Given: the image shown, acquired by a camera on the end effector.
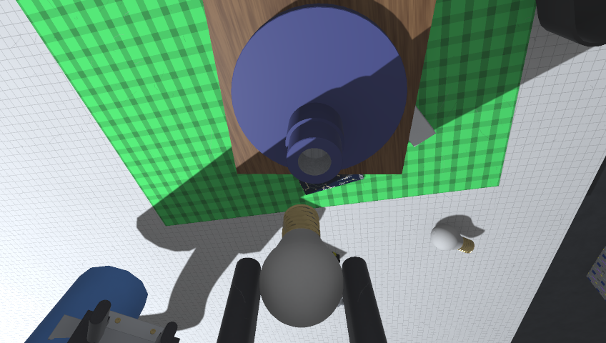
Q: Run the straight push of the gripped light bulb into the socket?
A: Not yet. Swing the gripped light bulb's tail end 3° to the left and 6° away from the viewer, pivoting on its leading end. Shift the gripped light bulb 5 mm to the right and 8 mm toward the viewer. Then push it straight in.
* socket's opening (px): (314, 162)
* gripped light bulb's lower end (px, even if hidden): (301, 217)
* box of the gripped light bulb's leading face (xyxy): [284, 204, 317, 229]
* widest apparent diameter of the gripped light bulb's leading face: 33 px
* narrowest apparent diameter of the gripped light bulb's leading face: 25 px
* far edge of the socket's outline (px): (313, 175)
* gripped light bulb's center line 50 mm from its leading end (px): (301, 314)
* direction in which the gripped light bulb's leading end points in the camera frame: [-0.01, -0.52, 0.85]
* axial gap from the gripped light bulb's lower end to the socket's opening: 35 mm
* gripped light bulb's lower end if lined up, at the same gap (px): (313, 206)
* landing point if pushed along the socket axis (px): (304, 173)
